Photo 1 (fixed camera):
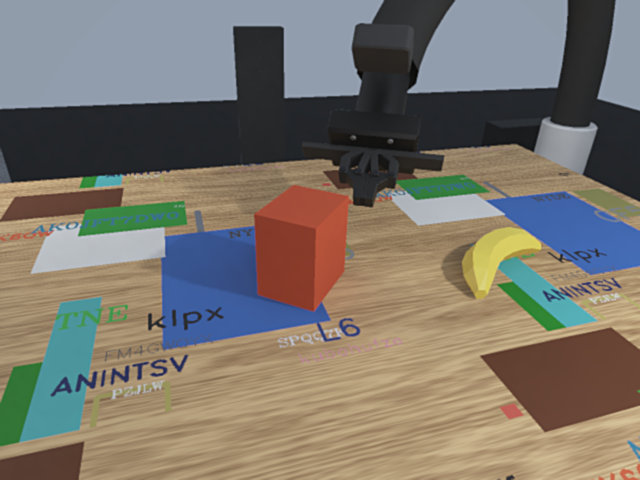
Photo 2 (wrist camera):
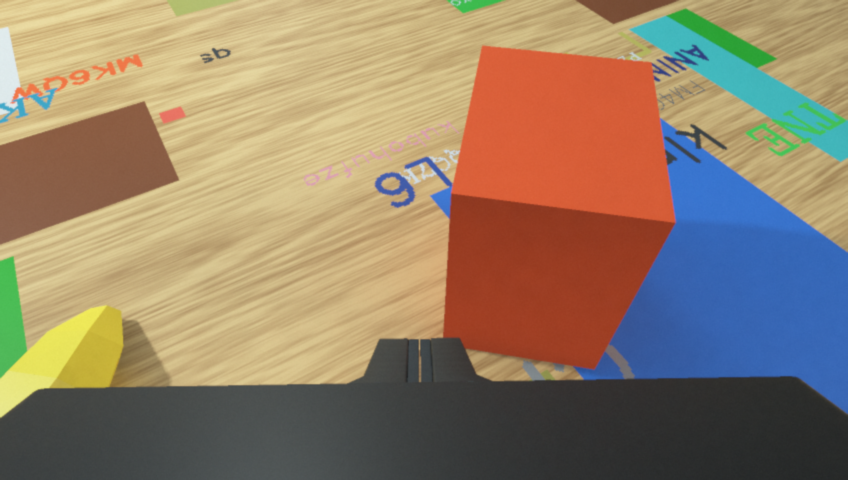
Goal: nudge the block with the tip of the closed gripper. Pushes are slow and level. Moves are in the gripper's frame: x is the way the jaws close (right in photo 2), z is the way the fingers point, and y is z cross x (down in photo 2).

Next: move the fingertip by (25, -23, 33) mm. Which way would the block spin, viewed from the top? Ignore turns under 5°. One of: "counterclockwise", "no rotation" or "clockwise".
no rotation
